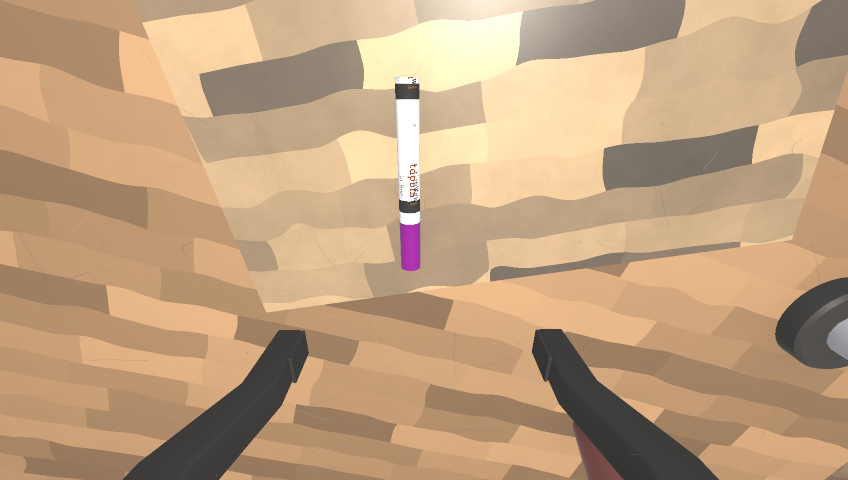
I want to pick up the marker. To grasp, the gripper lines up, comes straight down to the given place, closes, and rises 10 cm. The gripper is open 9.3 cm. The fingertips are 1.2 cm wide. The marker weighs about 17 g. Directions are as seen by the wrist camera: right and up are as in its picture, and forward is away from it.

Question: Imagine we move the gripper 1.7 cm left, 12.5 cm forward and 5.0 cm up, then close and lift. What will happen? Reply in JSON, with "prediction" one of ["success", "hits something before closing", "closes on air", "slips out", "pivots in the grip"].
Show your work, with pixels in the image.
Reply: Open fingertips: [341, 228] and [460, 228]
Their height above the table: 0.8 cm
Way in: clear.
The fingers overlap it by 0.9 cm from their tips.
Width at the pads: 1.6 cm
Once gripped, the pads press on it head-on.
Weight: about 17 g
Center of mass: [409, 183], 3.6 cm horizontally from the middle of where it's gripped
The pads can hold that.
Answer: {"prediction": "success"}
